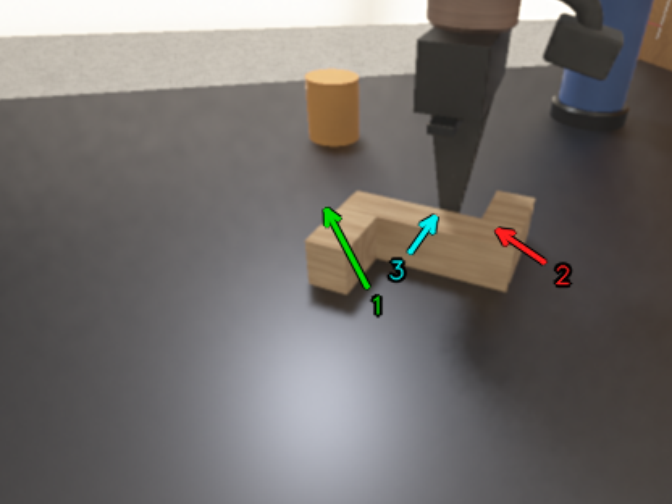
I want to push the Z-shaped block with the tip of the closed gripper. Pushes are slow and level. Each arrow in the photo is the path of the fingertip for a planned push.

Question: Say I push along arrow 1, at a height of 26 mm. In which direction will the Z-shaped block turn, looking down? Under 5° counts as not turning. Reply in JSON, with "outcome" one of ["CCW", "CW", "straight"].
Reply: {"outcome": "CW"}
